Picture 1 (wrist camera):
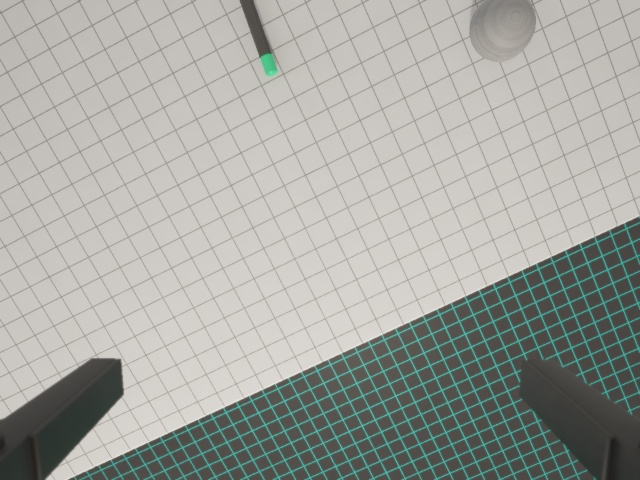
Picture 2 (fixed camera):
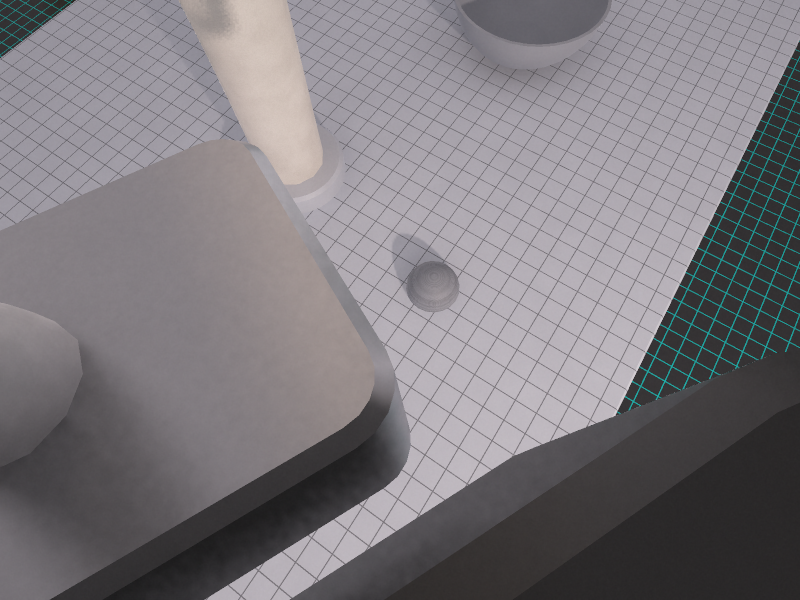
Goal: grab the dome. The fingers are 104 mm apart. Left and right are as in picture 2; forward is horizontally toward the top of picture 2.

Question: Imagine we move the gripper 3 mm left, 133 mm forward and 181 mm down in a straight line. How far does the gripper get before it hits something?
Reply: All the way
